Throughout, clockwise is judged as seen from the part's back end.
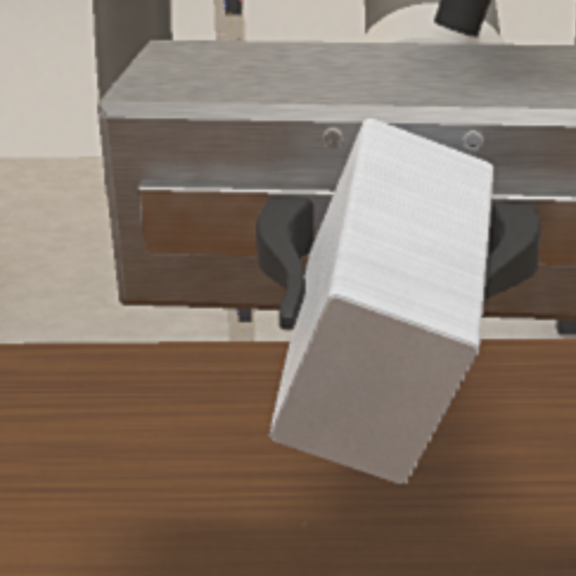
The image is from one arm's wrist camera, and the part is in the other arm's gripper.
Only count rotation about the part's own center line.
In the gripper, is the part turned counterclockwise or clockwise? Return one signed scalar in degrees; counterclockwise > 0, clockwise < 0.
22
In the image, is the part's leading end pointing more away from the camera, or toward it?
Toward
